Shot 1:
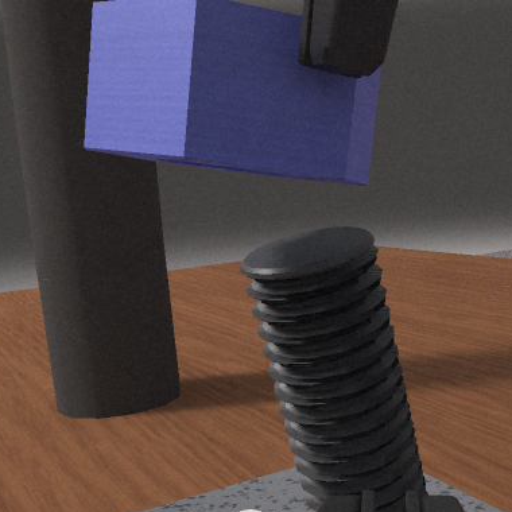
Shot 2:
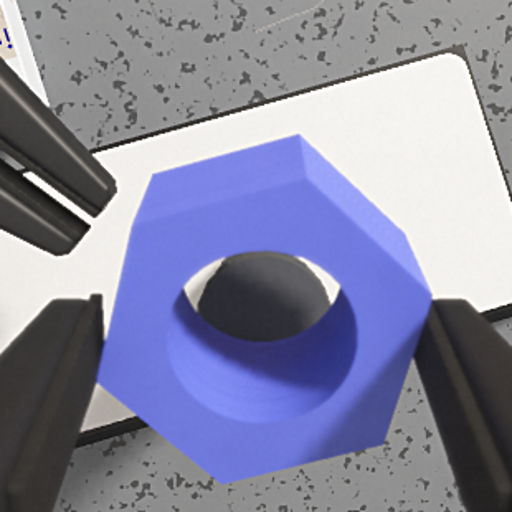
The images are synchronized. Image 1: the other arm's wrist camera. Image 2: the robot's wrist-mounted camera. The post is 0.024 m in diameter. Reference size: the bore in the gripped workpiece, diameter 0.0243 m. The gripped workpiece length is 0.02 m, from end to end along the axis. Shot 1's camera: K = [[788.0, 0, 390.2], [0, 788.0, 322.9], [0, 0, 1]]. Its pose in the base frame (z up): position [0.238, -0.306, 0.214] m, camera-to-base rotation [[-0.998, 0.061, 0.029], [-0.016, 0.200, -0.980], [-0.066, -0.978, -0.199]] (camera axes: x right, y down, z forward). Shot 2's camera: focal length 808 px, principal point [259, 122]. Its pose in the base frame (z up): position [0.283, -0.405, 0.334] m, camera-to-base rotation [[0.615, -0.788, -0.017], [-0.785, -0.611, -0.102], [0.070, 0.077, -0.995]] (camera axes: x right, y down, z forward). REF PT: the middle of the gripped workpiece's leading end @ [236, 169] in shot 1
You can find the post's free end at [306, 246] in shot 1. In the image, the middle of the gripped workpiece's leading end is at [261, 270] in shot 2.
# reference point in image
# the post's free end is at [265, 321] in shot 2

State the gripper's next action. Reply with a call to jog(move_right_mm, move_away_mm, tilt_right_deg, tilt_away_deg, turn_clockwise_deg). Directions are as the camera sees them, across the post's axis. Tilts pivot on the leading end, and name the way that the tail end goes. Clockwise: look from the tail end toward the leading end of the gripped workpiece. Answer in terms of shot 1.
jog(8.0, 5.0, -20, -10, 0)
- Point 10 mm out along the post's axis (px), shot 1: [292, 189]
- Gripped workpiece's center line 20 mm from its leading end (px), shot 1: [248, 36]
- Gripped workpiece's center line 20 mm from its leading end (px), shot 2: [262, 337]
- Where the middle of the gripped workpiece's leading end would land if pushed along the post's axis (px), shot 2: [260, 264]
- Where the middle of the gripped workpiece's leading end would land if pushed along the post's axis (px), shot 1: [261, 265]
